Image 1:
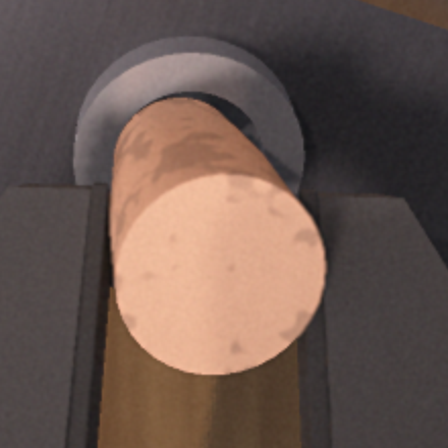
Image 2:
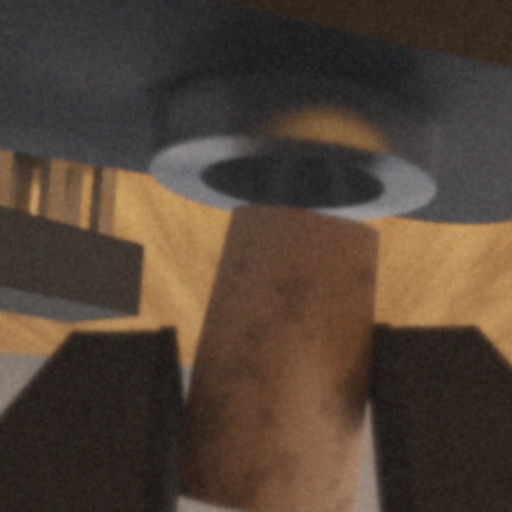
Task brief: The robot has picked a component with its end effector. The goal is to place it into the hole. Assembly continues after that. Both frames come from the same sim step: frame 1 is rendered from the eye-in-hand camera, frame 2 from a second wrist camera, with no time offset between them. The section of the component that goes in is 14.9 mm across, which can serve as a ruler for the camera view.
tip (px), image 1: (177, 159)
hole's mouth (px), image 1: (189, 161)
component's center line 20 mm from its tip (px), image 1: (212, 251)
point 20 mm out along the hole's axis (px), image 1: (203, 276)
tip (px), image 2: (306, 221)
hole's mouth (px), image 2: (292, 184)
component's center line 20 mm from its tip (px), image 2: (268, 456)
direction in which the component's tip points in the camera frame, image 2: [0.16, -0.99, -0.05]
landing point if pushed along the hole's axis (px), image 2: (308, 191)
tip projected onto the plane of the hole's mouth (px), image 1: (176, 147)
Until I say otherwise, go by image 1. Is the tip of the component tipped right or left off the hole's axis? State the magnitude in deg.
left, 6 degrees
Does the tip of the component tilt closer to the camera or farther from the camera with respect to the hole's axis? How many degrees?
farther, 6 degrees
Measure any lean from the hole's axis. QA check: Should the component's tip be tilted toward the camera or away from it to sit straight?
The tip should be tilted 6° toward the camera.
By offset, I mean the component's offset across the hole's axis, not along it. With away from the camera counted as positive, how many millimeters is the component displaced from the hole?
-1.7 mm
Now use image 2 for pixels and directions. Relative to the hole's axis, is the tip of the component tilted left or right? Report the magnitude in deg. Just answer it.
right, 5 degrees
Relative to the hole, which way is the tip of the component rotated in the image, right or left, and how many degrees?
Right, 5 degrees
